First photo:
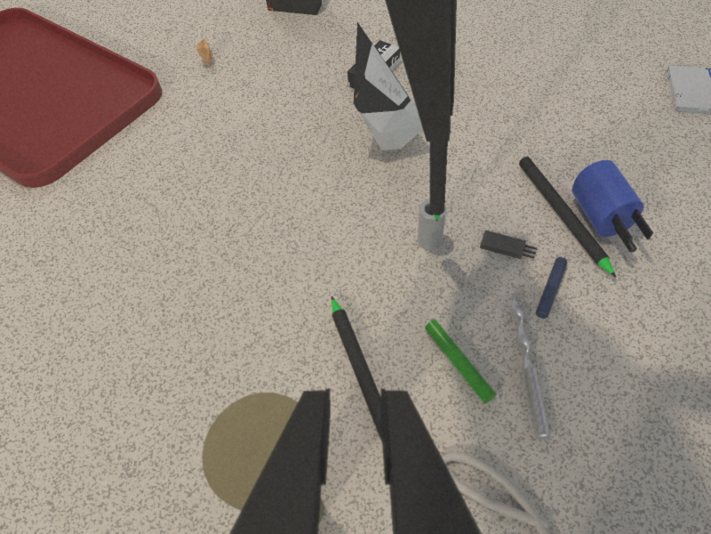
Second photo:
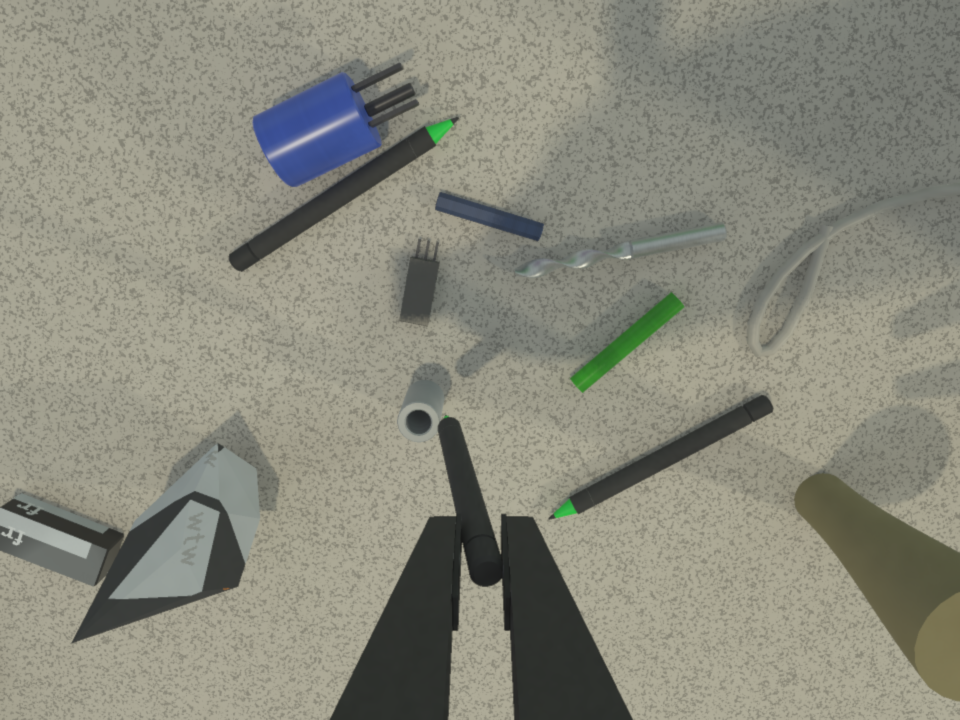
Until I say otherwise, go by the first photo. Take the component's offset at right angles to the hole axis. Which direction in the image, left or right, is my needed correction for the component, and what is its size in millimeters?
Left, 3.0 mm
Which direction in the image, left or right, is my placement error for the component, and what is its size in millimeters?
Right, 3.0 mm
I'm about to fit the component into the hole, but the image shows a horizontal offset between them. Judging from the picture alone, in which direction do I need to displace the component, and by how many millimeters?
Left, 3.0 mm.
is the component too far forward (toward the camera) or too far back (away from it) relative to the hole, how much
too far forward, 10.4 mm
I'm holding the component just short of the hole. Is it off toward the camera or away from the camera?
It's off toward the camera.
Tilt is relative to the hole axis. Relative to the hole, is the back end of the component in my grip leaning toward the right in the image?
No
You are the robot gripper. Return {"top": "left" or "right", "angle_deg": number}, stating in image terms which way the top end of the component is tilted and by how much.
{"top": "left", "angle_deg": 2}
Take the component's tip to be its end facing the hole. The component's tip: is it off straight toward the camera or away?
Away, by 8°.
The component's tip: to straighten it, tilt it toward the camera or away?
Toward, by 8°.
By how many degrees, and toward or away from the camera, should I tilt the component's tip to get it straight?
8 degrees, toward the camera.
